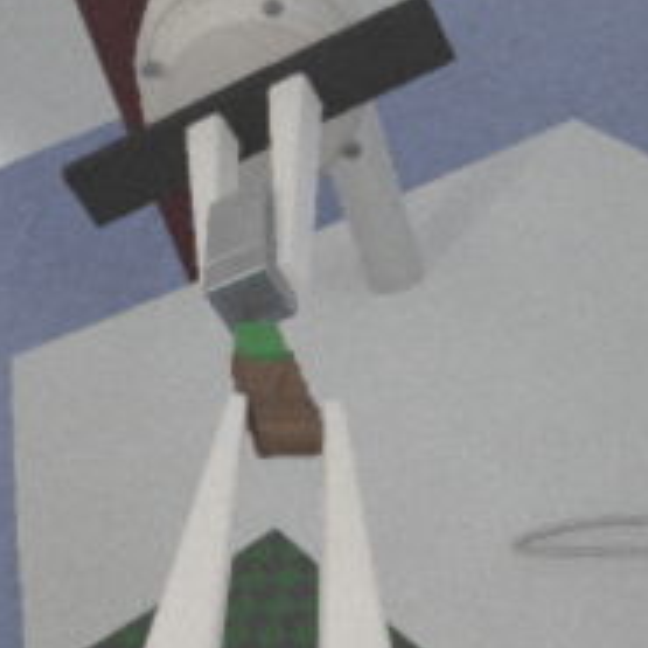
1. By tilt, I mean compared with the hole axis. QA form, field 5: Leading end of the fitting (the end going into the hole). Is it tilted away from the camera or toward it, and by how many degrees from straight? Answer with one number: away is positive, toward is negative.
7°

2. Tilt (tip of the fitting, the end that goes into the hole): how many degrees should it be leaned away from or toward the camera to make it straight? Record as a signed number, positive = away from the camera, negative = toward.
-7°

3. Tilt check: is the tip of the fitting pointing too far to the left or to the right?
left

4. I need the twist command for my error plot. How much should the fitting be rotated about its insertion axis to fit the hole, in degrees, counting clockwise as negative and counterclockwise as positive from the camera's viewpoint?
35°

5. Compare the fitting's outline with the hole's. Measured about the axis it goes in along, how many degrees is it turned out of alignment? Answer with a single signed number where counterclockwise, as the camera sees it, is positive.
-35 degrees

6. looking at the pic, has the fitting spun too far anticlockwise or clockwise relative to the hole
clockwise
